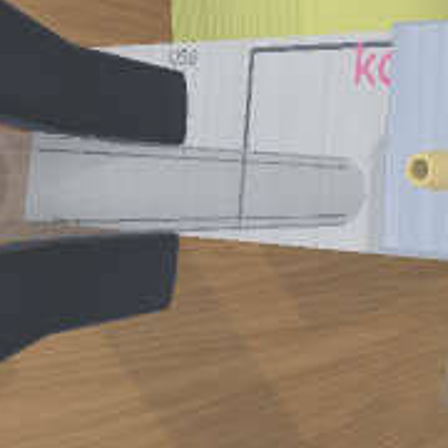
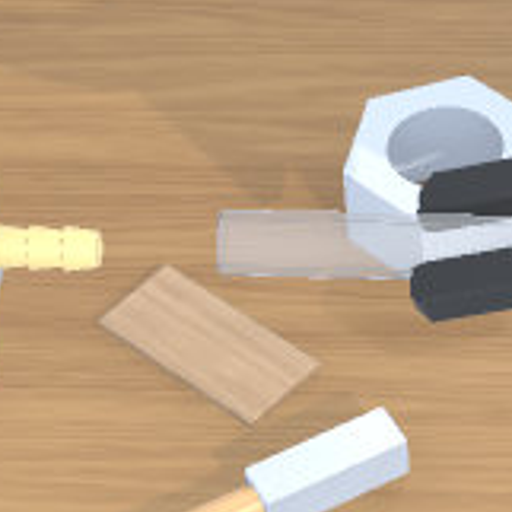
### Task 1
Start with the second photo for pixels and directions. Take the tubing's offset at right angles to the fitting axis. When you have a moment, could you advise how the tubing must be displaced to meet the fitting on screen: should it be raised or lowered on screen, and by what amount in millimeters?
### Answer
Lowered, 1 mm
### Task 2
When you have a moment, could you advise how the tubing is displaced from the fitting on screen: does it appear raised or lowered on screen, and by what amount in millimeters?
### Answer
Raised, 1 mm
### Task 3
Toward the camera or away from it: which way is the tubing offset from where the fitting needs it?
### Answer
Away
